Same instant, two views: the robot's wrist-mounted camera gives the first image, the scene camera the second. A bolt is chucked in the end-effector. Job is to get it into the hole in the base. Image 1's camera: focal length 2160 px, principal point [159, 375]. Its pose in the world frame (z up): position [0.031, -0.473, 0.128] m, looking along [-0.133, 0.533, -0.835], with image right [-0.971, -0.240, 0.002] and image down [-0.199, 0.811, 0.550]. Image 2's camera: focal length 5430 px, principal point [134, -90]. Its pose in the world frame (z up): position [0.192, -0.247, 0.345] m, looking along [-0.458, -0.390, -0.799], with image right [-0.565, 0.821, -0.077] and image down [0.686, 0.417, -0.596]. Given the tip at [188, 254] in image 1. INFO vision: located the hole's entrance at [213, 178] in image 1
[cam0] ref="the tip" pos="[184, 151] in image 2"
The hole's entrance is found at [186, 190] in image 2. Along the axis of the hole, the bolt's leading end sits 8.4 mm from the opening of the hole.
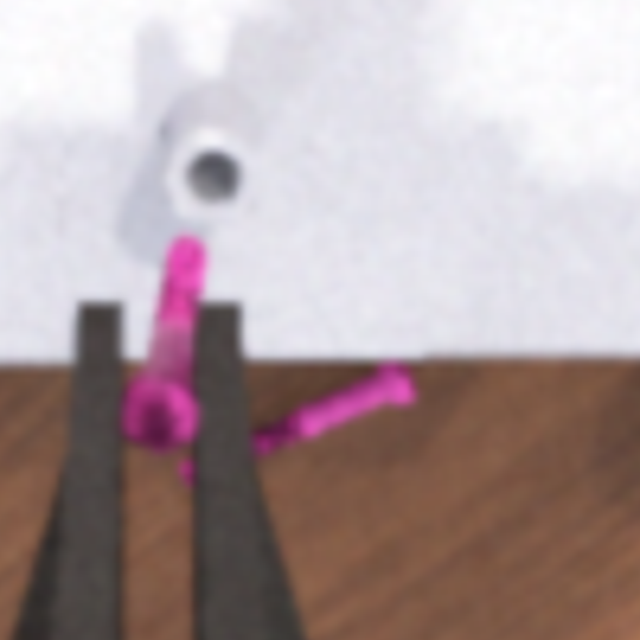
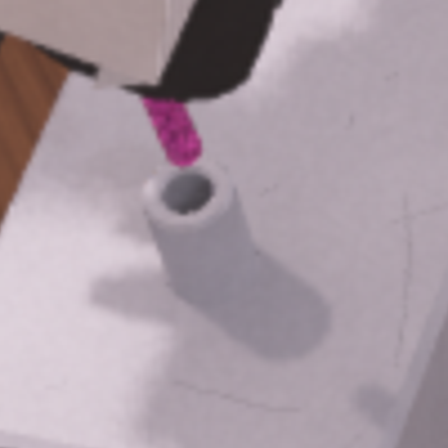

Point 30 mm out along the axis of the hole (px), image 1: [225, 349]
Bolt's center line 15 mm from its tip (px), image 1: [172, 342]
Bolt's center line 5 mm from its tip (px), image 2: [169, 117]
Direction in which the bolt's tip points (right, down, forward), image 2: [0.24, 0.56, 0.79]
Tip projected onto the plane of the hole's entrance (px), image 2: [206, 215]
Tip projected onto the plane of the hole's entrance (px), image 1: [186, 210]

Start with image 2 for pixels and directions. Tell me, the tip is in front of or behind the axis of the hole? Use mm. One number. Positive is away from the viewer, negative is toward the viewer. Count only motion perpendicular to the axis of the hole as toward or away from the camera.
-3.0

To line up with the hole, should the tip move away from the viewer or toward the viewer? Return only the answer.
Away

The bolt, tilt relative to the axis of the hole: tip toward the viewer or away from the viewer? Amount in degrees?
4° away

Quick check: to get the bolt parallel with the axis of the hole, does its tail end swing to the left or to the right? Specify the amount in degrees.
3° right

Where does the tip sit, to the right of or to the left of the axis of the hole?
Right
